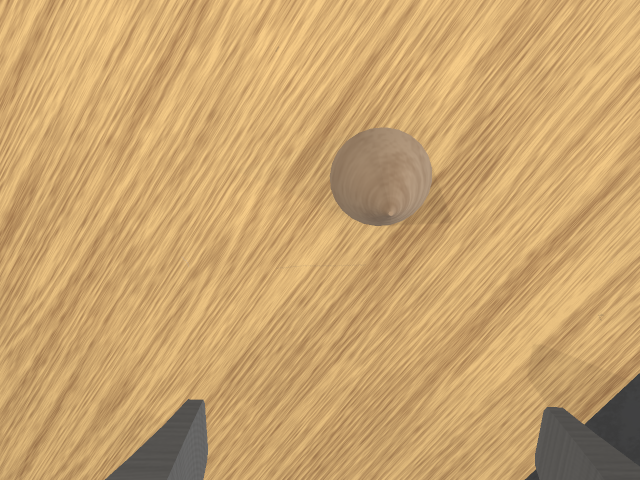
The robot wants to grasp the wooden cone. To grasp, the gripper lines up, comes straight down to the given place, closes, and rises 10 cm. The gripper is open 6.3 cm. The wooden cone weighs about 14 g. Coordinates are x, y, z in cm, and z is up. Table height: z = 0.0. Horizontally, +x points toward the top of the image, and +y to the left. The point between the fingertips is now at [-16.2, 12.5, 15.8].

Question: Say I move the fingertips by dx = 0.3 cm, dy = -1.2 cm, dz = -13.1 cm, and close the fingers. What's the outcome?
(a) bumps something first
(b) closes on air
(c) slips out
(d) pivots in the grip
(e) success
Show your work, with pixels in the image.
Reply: Open fingertips: [301, 194] and [463, 197]
Their height above the table: 2.8 cm
Way in: clear.
The fingers overlap it by 1.7 cm from their tips.
Width at the pads: 1.7 cm
Once gripped, the pads press on it about 25° from head-on.
Weight: about 14 g
Center of mass: [383, 186], 0.1 cm horizontally from the middle of where it's gripped
The pads can hold that.
Answer: e

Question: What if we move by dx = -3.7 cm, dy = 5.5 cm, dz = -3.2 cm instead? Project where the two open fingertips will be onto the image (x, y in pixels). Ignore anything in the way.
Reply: [31, 453] and [269, 459]
